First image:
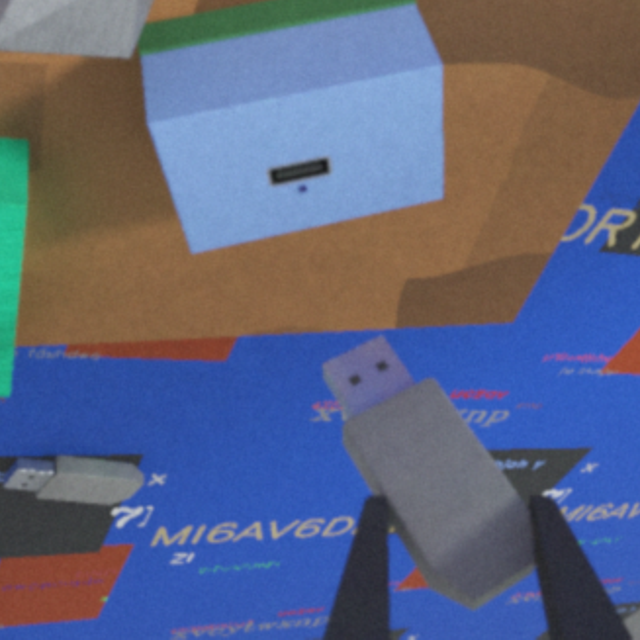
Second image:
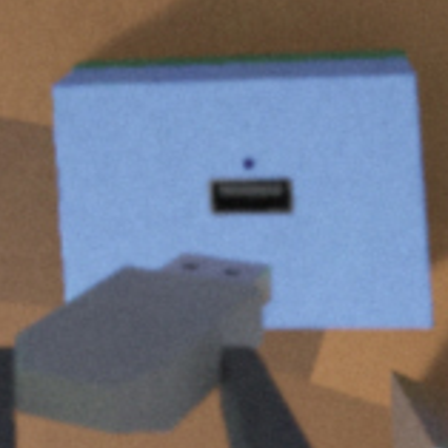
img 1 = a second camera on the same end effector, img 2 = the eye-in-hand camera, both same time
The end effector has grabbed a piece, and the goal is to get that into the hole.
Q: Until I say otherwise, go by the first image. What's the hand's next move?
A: Tilt the piece's rear end 17° to the left, pivoting on its tip. Roll it 4° anticlockwise, as seen from its rear end. Shift the piece 1.2 mm to the left. Then guide it straight in.

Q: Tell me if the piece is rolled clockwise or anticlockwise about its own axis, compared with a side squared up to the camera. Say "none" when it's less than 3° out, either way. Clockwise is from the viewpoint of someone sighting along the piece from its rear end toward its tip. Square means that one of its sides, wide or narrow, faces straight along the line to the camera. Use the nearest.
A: Clockwise

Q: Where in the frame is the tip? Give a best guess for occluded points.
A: (352, 355)

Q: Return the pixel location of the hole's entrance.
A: (299, 171)

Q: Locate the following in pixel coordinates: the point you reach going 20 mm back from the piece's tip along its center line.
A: (412, 447)

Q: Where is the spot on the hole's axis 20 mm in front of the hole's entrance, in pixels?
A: (317, 243)

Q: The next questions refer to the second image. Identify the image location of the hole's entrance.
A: (250, 196)

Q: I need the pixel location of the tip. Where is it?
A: (227, 275)

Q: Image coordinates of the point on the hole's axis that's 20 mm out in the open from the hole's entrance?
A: (245, 226)

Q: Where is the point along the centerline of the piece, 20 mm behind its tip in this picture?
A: (165, 323)

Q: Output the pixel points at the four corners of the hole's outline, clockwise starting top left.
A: (210, 181), (289, 180), (291, 211), (212, 212)

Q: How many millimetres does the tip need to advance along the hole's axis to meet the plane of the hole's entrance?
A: 46.0 mm

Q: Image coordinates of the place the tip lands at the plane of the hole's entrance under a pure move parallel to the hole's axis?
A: (242, 195)

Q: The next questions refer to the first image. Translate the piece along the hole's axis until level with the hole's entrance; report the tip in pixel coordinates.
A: (305, 170)
